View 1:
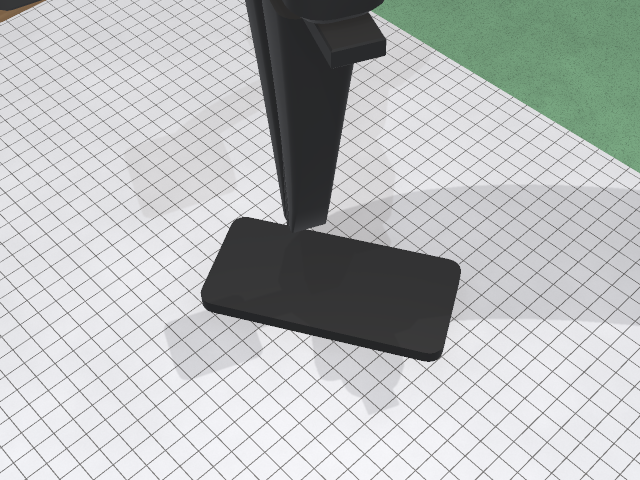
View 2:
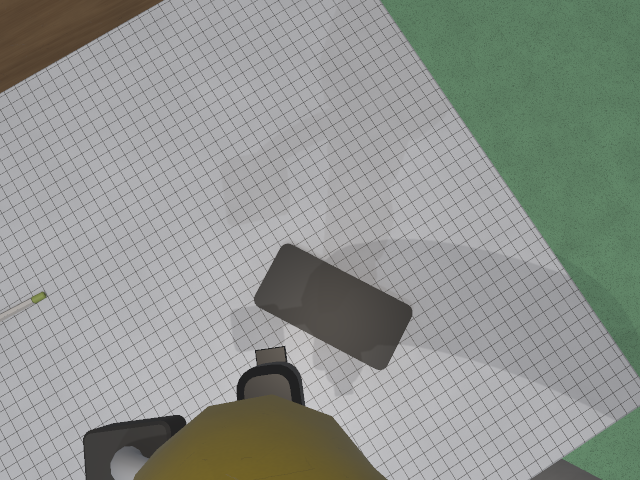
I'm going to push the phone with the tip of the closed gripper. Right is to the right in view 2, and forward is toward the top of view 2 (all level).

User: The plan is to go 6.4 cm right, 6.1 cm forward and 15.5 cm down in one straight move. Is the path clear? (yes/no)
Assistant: no
